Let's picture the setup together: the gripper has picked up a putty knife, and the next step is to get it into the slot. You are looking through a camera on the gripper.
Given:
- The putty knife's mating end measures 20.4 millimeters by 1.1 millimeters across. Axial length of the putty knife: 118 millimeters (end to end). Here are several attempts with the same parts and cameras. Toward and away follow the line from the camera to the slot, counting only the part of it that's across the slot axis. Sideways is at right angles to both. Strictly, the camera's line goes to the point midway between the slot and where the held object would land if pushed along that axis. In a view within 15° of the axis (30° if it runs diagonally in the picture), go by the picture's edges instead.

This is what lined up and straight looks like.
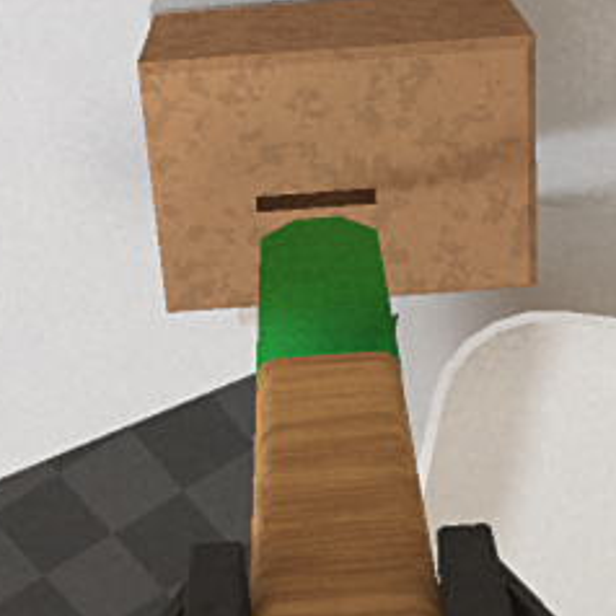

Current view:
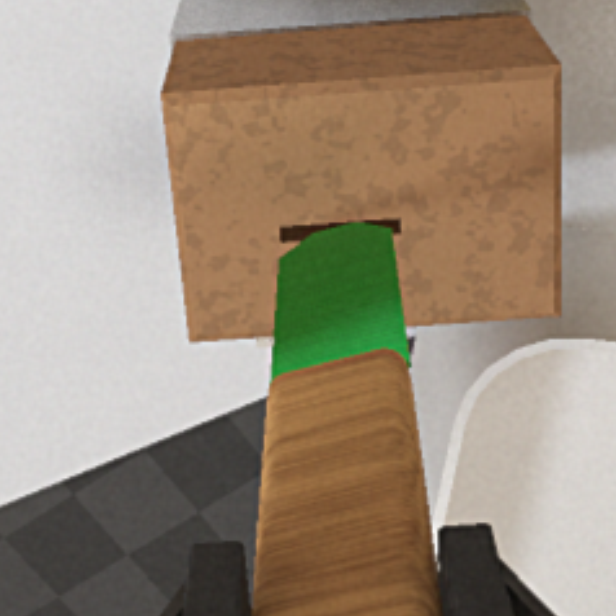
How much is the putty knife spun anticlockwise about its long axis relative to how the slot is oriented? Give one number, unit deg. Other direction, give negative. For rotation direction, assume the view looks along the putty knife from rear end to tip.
12.3
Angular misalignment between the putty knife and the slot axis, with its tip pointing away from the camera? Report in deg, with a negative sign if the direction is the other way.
1.3
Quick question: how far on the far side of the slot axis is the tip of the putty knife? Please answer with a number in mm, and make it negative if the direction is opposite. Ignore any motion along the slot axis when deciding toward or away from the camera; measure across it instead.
-3
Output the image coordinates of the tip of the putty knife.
(335, 228)
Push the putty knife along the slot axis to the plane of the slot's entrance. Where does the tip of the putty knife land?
(334, 217)

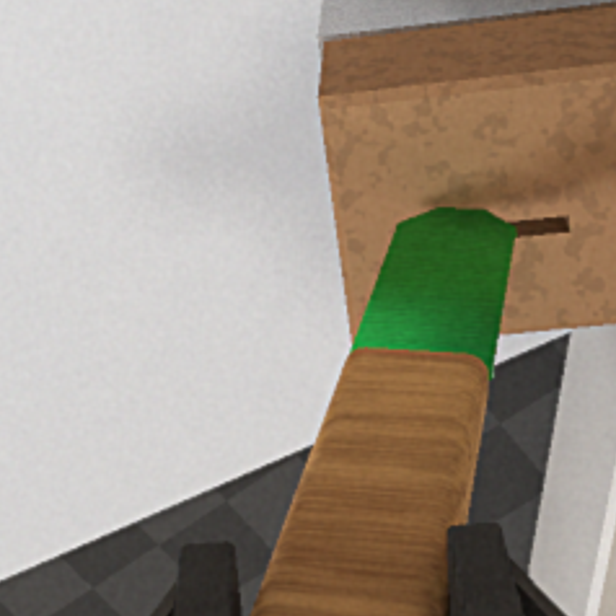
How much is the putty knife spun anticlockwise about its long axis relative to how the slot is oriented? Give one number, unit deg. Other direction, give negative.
-4.7
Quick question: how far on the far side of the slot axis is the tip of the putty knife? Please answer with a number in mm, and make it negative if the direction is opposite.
-6
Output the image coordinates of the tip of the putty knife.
(461, 209)
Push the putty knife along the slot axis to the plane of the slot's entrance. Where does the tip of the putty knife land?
(461, 207)

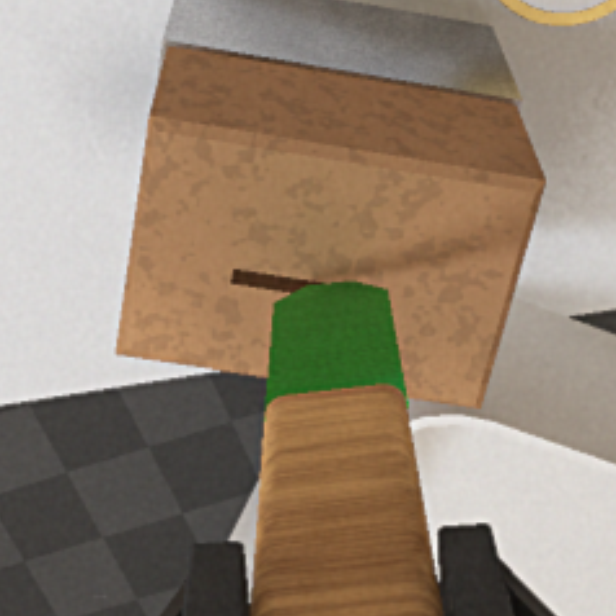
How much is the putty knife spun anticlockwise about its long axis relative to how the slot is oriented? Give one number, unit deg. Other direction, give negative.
17.4
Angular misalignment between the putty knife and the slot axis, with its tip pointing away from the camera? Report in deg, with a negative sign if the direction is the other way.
11.4
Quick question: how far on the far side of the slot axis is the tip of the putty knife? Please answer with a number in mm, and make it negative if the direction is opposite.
-1
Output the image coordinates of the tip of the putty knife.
(330, 284)
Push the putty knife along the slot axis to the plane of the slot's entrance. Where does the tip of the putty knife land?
(330, 278)

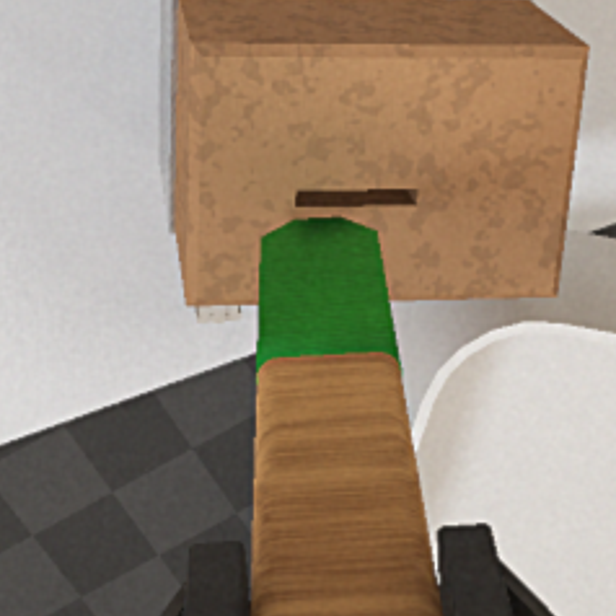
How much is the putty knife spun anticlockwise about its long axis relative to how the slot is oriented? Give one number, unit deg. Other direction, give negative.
5.8
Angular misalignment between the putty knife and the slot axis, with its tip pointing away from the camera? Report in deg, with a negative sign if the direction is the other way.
3.3
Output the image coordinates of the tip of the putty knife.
(317, 218)
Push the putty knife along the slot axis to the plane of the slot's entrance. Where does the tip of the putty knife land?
(315, 214)

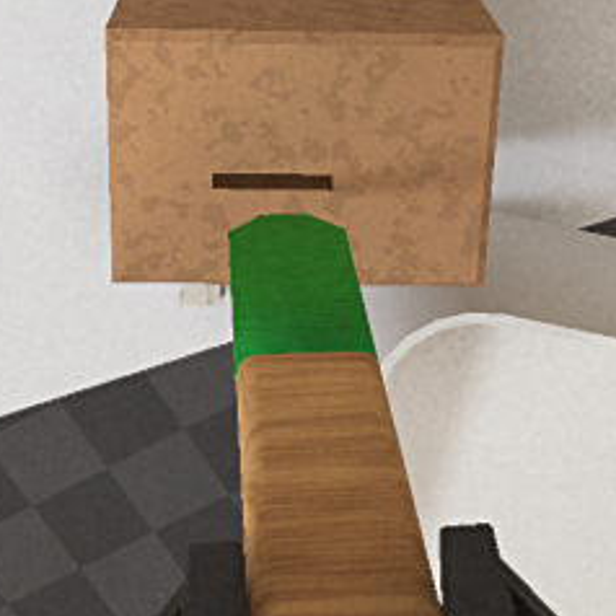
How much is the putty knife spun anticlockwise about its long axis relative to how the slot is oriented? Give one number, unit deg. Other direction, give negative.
1.1
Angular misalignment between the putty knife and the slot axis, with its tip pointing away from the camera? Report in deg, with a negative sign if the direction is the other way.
-0.4
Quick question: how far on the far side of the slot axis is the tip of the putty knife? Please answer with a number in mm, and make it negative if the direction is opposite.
3
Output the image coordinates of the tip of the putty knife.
(284, 215)
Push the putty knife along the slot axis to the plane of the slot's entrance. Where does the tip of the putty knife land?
(283, 194)

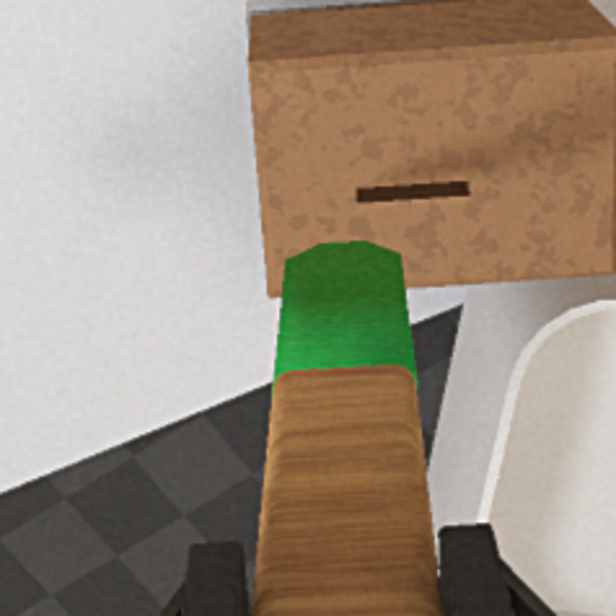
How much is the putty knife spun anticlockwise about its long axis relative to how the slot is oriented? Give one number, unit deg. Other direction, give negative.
0.2
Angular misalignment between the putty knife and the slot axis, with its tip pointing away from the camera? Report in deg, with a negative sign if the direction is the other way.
3.0
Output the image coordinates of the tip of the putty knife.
(343, 243)
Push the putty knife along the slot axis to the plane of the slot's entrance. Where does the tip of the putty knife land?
(337, 196)

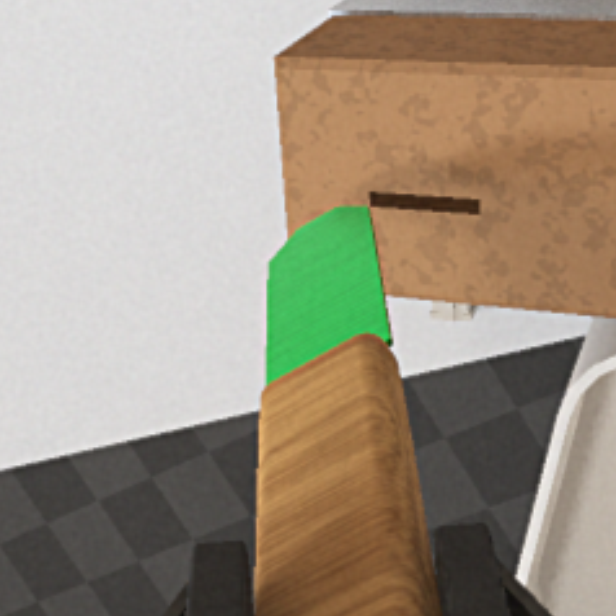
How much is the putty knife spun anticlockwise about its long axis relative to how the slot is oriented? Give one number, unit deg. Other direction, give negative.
27.6
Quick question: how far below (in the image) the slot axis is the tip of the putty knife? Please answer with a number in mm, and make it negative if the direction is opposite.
-6
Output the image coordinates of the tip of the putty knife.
(317, 219)
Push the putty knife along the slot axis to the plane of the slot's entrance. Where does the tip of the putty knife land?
(364, 168)
